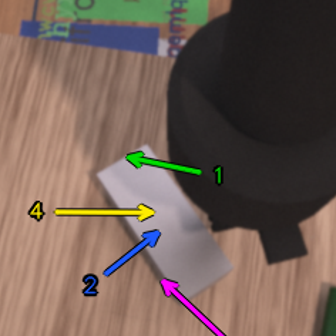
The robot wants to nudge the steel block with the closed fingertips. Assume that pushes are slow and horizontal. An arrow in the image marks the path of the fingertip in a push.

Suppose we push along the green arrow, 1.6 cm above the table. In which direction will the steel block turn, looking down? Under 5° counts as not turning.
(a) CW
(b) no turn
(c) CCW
c

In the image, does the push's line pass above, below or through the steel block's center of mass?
Above it

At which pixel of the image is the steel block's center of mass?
(164, 227)

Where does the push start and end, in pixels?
From (199, 172) to (129, 157)
